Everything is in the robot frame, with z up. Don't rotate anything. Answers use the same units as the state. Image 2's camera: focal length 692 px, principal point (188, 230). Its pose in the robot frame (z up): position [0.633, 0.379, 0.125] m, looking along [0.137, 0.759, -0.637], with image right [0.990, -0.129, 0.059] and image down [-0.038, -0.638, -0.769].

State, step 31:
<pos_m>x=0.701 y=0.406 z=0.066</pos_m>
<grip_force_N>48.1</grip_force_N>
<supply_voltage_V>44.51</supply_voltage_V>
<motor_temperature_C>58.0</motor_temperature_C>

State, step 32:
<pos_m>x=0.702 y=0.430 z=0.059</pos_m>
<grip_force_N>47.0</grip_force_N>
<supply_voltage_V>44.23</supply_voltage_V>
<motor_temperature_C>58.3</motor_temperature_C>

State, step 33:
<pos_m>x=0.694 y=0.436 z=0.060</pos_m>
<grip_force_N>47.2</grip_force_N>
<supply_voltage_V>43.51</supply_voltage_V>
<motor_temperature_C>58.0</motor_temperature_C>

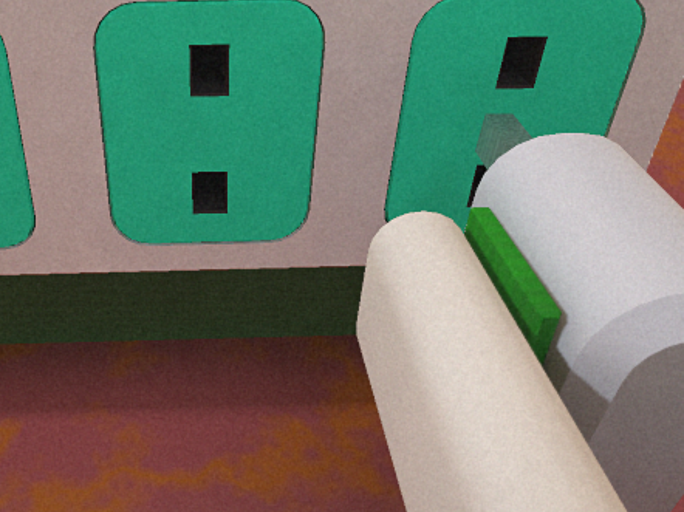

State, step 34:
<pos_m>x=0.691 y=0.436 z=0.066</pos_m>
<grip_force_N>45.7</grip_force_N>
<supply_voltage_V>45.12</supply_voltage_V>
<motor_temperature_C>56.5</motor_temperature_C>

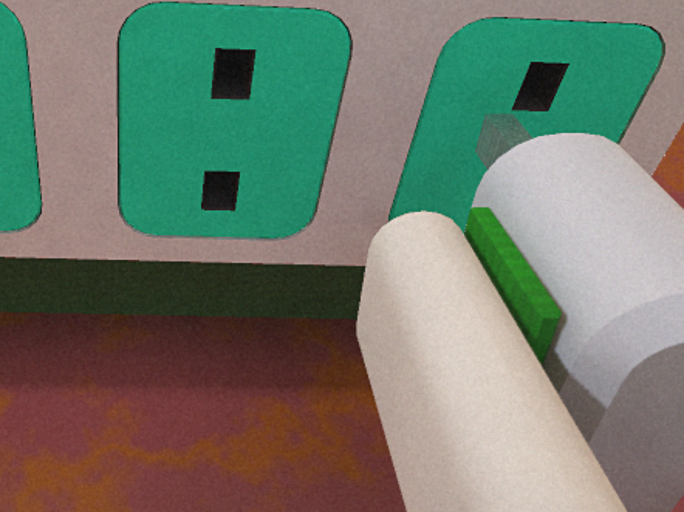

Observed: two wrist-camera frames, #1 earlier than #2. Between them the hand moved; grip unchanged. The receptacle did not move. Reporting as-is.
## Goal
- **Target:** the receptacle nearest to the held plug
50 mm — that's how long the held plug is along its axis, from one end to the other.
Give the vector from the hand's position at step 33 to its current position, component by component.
x=-0.003 y=0.000 z=0.006
